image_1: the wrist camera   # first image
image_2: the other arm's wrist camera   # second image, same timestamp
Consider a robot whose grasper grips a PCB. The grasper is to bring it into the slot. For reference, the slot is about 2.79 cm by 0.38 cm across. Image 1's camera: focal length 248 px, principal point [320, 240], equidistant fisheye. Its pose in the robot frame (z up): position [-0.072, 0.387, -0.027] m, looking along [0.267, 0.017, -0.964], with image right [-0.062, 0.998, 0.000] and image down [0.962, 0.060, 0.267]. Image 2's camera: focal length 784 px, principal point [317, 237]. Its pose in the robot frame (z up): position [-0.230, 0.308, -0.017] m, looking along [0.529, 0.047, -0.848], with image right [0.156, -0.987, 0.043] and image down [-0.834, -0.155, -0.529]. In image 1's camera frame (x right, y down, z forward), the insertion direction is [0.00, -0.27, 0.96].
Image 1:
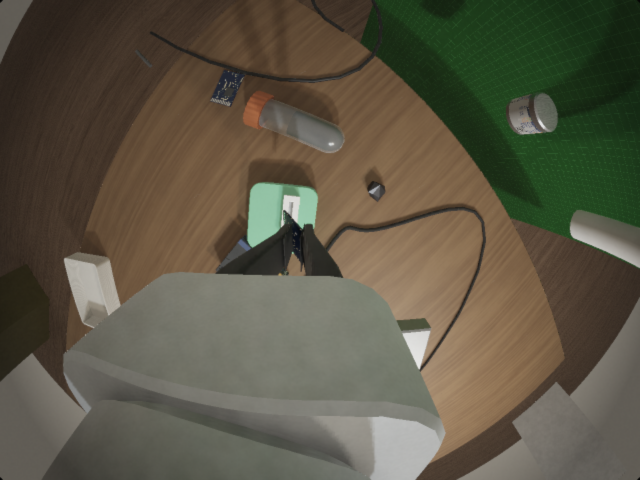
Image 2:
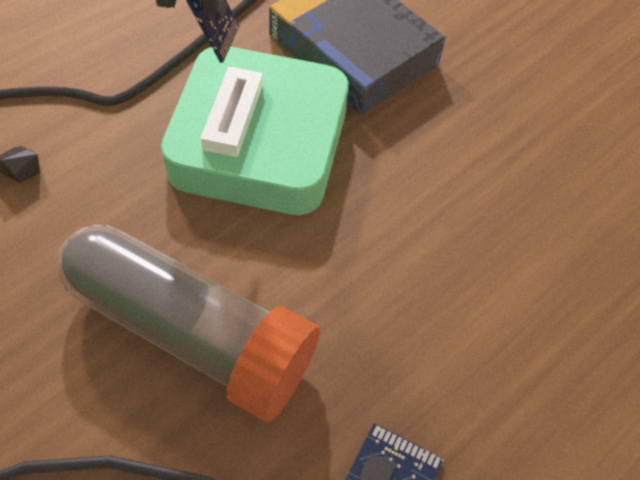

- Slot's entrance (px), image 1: [289, 216]
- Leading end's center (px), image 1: [284, 224]
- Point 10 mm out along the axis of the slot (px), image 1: [288, 218]
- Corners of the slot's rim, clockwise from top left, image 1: [289, 201], [293, 202], [290, 231], [286, 231]
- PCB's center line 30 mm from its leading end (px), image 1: [298, 242]
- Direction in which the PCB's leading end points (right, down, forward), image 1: [-0.45, -0.47, 0.76]
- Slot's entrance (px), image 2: [232, 104]
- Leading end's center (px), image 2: [230, 44]
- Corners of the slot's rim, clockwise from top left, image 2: [237, 78], [246, 80], [227, 132], [217, 130]
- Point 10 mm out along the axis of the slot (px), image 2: [231, 87]
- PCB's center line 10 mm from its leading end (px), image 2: [217, 19]
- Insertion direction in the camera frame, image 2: [-0.04, 0.53, 0.85]
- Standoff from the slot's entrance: 31.4 mm
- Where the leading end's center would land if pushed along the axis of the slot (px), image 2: [234, 103]
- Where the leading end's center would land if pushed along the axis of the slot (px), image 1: [288, 217]
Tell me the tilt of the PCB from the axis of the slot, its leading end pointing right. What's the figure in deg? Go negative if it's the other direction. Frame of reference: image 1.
-27
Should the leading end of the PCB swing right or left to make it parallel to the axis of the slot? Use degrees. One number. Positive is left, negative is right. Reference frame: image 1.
-27
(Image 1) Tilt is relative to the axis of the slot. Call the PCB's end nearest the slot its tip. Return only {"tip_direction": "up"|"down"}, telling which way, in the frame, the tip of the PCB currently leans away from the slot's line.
{"tip_direction": "up"}
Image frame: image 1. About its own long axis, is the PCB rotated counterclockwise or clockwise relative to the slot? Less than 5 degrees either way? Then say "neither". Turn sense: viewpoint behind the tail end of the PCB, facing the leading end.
Counterclockwise
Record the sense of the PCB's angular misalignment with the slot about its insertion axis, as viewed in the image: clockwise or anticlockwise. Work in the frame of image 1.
anticlockwise
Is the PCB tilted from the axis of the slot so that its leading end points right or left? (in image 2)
Right
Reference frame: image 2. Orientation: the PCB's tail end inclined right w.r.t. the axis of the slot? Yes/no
No
